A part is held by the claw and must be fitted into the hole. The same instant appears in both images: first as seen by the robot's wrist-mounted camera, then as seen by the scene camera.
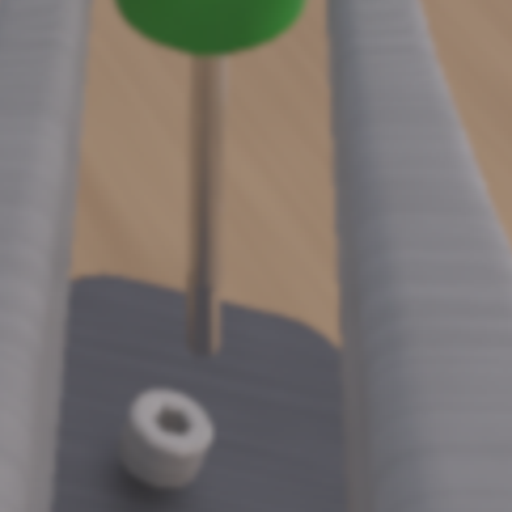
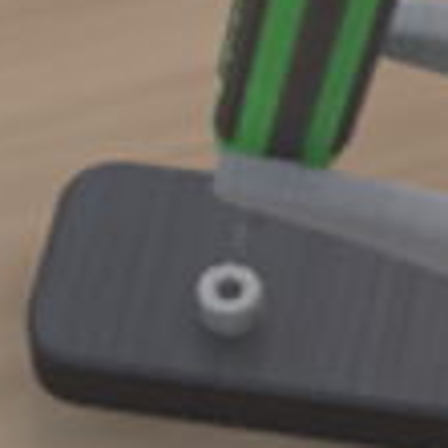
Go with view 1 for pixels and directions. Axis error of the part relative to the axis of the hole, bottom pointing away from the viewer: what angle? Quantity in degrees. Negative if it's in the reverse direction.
+15
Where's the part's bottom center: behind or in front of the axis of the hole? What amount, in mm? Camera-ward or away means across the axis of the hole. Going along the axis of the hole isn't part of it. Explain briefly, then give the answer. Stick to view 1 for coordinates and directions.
View 1: bottom at (202, 347), hole at (172, 419)
View 2: bottom at (245, 242), hole at (229, 288)
Let g be the gap along the axis, d the offset away from view 1's camera, and s the offset to the right in view 1
s ≈ 0.0 mm
In view 1 it looks 6.8 mm out along the axis: 0.77 g + 0.64 d = 6.8
In view 2 it looks 2.4 mm across the axis (right is positive): -0.86 d + 0.51 s = 2.4
Solving: g = 11.2 mm, d = -2.8 mm
So: 2.8 mm in front
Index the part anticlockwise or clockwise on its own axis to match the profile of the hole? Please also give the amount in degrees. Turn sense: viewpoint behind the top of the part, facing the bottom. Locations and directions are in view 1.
Unclear from this view: probably between 17 degrees clockwise and 25 degrees anticlockwise. A closer look or another angle would help.
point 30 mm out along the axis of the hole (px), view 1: (275, 170)
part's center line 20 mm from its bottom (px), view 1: (205, 194)
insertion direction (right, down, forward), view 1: [-0.32, 0.87, 0.38]
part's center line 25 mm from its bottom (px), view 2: (263, 177)
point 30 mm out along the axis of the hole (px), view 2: (221, 141)
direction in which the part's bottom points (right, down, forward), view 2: [-0.04, 0.32, 0.95]
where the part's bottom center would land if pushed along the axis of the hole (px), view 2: (248, 295)
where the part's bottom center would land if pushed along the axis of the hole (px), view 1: (165, 437)
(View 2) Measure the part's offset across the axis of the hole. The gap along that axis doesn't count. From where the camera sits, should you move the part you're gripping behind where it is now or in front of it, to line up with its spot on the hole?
Behind
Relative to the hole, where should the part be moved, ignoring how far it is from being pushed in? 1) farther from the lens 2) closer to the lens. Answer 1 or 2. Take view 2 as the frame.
1
